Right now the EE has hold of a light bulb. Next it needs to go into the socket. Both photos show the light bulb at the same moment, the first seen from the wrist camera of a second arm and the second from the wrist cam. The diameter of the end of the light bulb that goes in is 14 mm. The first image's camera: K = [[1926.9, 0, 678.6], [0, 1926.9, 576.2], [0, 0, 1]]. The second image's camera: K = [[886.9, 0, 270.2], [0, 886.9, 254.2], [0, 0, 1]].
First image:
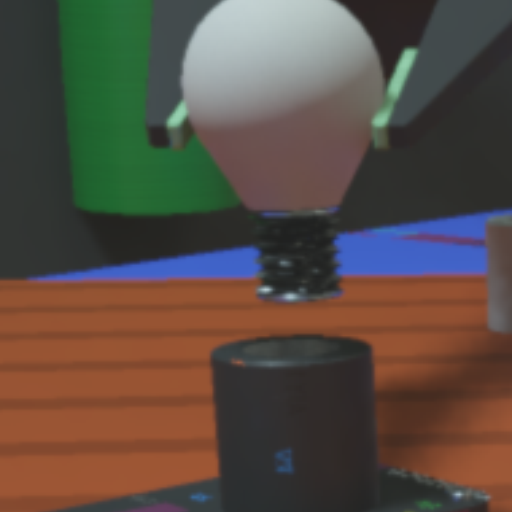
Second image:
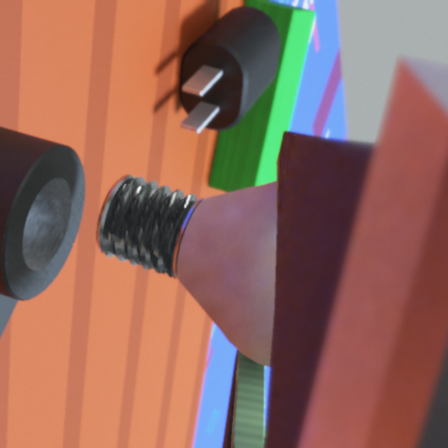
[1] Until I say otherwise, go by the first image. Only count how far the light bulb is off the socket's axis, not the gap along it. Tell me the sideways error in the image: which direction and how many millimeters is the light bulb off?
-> Right, 1.8 mm

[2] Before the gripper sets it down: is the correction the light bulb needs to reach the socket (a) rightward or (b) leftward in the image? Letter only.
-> b

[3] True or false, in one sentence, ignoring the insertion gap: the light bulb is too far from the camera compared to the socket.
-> False, it is not too far from the camera.
